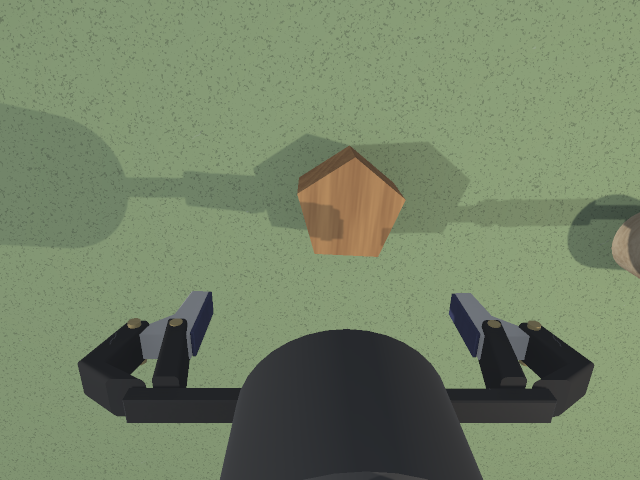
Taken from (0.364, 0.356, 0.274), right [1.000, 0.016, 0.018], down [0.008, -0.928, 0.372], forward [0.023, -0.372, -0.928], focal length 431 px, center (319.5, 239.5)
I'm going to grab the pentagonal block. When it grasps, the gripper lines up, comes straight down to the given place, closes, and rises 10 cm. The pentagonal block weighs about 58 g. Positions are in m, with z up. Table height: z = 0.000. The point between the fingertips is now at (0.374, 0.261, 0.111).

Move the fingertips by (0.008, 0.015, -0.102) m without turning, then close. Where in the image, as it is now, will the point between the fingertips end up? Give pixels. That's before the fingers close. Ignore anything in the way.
(338, 202)

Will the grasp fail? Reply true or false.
false

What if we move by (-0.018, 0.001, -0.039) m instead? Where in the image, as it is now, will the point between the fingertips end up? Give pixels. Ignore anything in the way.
(294, 263)

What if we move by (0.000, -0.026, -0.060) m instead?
(326, 289)

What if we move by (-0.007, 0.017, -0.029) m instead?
(316, 241)

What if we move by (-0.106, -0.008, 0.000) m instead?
(87, 318)
